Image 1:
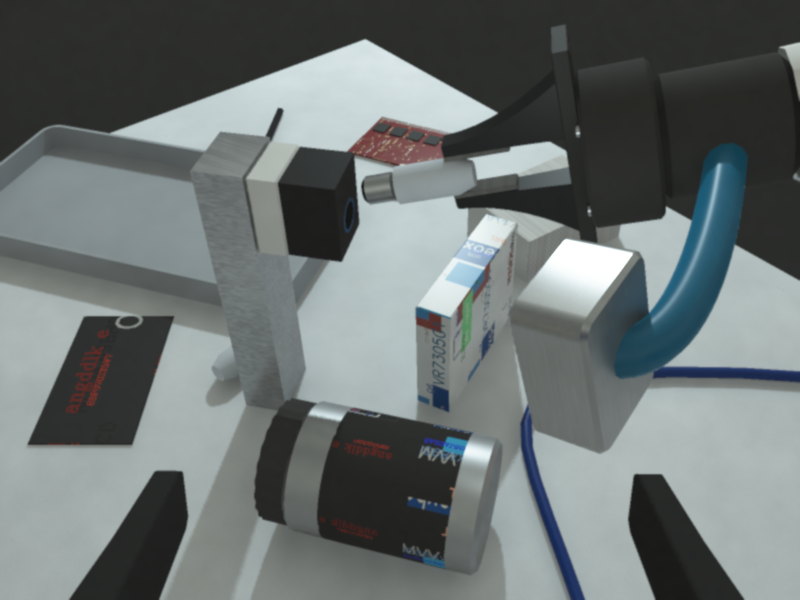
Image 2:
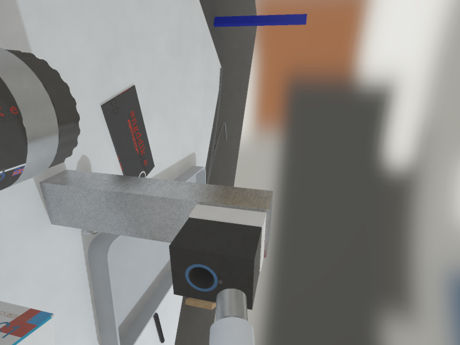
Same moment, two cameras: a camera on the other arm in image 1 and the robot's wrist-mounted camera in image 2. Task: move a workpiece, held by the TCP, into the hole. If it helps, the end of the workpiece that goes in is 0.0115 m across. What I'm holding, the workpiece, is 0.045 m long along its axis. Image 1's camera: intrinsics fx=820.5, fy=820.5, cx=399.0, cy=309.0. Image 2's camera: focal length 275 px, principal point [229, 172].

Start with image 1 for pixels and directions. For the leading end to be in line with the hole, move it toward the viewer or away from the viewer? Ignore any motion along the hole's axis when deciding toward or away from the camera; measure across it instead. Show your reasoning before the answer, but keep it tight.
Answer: Image 1: leading end at [364, 191], hole at [349, 215]
Image 2: leading end at [231, 294], hole at [201, 278]
Let g be the gap along the axis, d the offset away from image 1's camera, and s the offset downward in image 1
s ≈ -10.4 mm
In image 1 it looks 4.9 mm out along the axis: 0.96 g + 0.27 d = 4.9
In image 2 it looks 0.7 mm out along the axis: 0.73 g + 0.65 d - 0.19 s = 0.7
Solving: g = 8.3 mm, d = -11.2 mm
Final answer: Away

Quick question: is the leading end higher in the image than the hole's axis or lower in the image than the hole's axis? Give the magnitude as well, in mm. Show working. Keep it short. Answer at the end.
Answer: Leading end at [364, 191], hole at [349, 215]
Gap along the axis ≈ 8.3 mm
Pushed straight in, it lands at [344, 188]
Its miss has a component of 25.8 px toward the top of the picture
Scale that way ≈ 2.47 px/mm
Offset = 25.8 / 2.47 = 10.4 mm
Final answer: Higher, 10.4 mm

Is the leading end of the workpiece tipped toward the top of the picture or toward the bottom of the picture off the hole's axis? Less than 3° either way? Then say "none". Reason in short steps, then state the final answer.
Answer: Leading end at [364, 191]
30 mm back along its center line: [437, 179]
If it were straight, that would be at [438, 199]
The difference has a component of 20.5 px toward the top of the picture
At about 2.59 px/mm, that's 20.5 / 2.59 = 7.9 mm
Its back end leans asin(7.9 / 30) = 15° that way, so its leading end points toward the bottom of the picture
Final answer: Down

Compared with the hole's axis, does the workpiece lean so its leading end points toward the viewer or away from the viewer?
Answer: Away
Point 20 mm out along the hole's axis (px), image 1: [395, 221]
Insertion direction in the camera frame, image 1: [-0.97, -0.14, 0.19]
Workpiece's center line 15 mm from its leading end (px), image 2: [231, 333]
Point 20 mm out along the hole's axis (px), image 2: [183, 317]
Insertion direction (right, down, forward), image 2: [0.23, -0.37, 0.90]
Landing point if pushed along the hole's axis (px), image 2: [235, 279]

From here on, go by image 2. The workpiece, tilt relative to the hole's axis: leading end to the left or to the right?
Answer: Left

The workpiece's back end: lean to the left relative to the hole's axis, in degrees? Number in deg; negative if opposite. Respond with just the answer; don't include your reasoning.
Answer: -15
